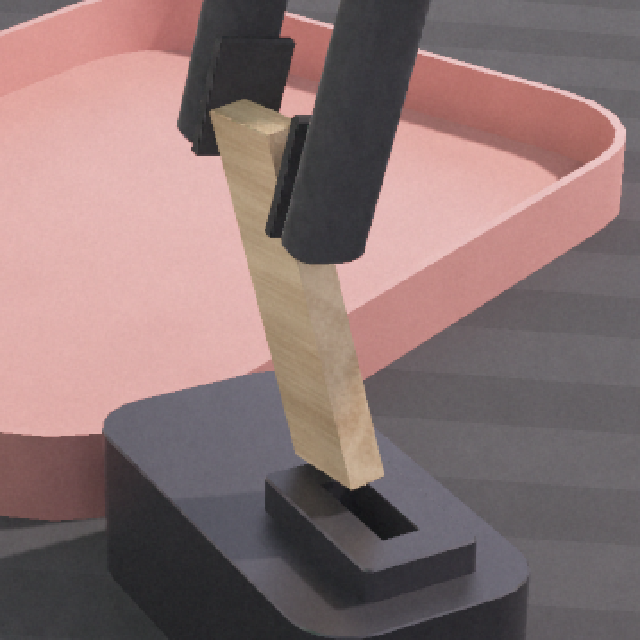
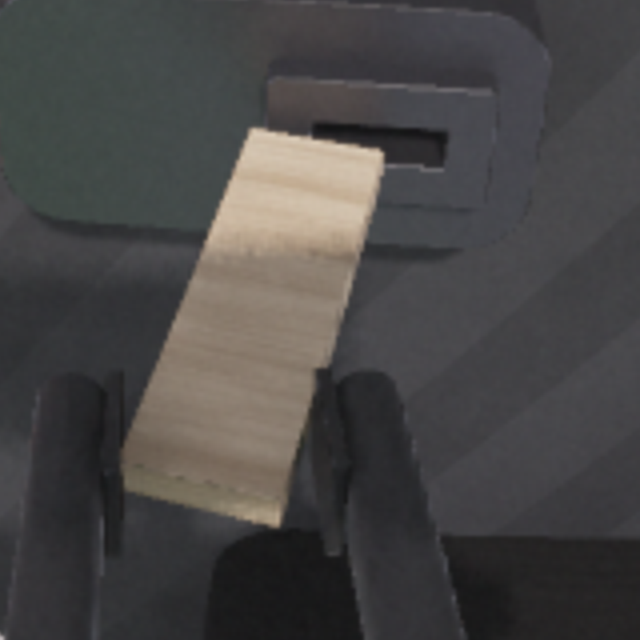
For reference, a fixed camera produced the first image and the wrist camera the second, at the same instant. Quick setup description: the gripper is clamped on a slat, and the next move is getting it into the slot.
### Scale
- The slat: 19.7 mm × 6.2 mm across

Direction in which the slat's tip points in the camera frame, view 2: [0.31, -0.64, 0.71]
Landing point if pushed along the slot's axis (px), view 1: x=339, y=481
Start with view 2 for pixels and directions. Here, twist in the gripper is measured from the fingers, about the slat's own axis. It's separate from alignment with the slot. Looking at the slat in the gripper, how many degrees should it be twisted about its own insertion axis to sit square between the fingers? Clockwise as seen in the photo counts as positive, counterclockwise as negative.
3°
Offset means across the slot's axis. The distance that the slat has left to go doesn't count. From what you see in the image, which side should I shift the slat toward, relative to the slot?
The right
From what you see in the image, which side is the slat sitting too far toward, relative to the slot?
The left
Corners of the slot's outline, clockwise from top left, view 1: x=320, y=483, x=356, y=474, x=418, y=529, x=382, y=539
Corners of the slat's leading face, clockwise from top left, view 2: x=252, y=127, x=383, y=150, x=380, y=181, x=252, y=158
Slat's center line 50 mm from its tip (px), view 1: x=270, y=182
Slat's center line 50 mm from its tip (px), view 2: x=224, y=423
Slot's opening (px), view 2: x=379, y=146
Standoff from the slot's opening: 3.0 mm
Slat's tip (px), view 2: x=316, y=154
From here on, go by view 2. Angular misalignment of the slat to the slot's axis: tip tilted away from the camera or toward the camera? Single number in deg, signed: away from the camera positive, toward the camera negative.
-10
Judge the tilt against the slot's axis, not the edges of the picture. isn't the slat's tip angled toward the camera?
yes
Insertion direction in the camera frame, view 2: [0.15, -0.52, 0.84]
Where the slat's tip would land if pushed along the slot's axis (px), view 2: x=317, y=143
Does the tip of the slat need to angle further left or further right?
Further left
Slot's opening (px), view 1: x=369, y=506
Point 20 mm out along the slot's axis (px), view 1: x=371, y=397
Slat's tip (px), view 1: x=339, y=465
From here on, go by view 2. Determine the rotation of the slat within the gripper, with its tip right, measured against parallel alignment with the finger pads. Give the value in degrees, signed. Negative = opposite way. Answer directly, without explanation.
18
